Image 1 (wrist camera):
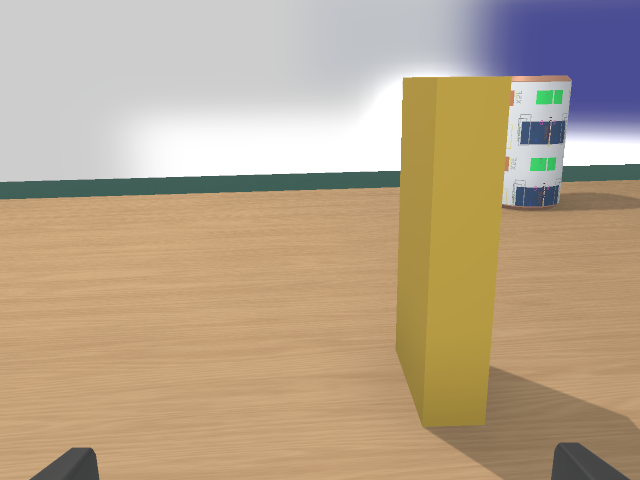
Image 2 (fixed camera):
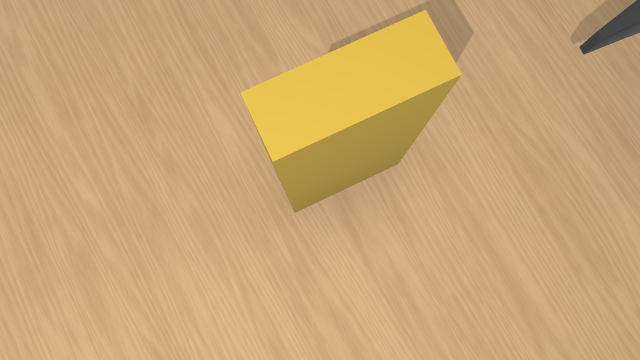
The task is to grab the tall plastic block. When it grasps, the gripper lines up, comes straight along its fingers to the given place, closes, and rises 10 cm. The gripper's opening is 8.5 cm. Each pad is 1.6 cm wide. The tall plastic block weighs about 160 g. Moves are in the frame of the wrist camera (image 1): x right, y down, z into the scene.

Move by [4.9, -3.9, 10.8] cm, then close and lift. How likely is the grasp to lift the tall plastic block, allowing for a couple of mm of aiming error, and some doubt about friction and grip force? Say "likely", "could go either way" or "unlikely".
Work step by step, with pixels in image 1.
Open fingertips: [338, 256] and [563, 254]
Their height above the table: 5.8 cm
Way in: clear.
The fingers overlap it by 2.4 cm from their tips.
Width at the pads: 2.2 cm
Once gripped, the pads press on it head-on.
Weight: about 160 g
Center of mass: [441, 241]
The pads can hold that.
Answer: likely

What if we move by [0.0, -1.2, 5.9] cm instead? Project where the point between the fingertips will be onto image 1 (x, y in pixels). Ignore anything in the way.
[323, 354]

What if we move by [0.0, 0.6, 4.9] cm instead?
[323, 427]

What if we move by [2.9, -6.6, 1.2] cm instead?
[461, 138]

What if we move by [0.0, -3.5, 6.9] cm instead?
[323, 271]

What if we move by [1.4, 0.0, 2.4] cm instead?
[383, 434]
